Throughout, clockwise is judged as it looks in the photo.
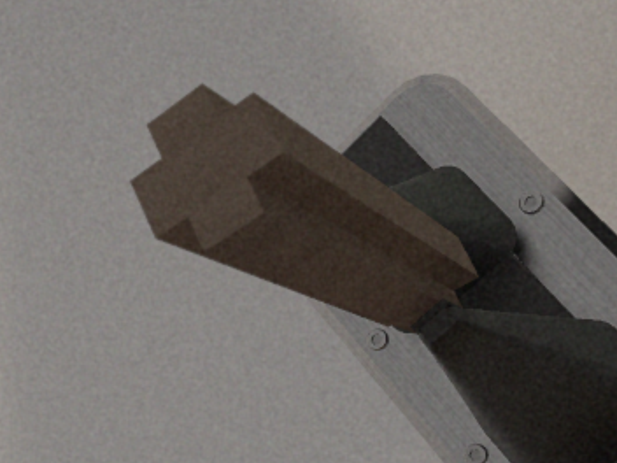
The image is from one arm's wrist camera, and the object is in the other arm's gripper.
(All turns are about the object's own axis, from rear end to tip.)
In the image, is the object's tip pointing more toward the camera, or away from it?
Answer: Toward

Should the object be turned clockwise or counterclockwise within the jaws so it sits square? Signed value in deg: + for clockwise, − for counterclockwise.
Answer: -14
